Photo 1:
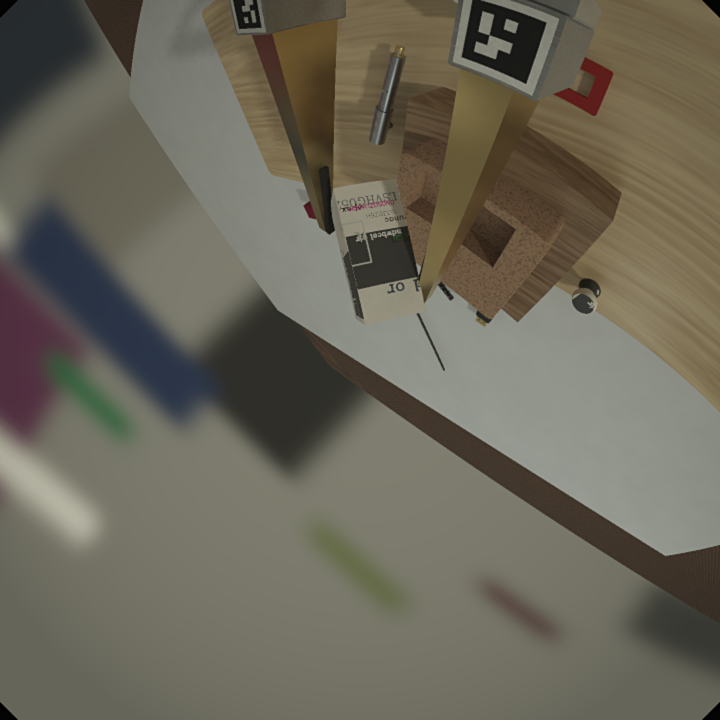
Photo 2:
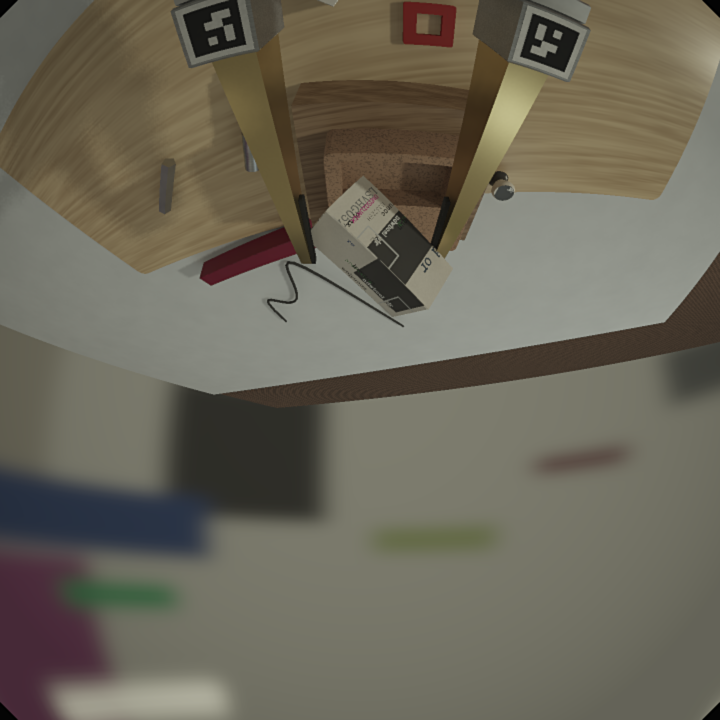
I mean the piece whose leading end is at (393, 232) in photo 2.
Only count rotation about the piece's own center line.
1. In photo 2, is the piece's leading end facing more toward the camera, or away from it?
away
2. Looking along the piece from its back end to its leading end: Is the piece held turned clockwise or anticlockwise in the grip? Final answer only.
clockwise
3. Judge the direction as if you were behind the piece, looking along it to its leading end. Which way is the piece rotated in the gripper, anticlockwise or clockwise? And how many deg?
32° clockwise
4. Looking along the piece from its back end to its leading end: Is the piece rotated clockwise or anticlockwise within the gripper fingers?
clockwise
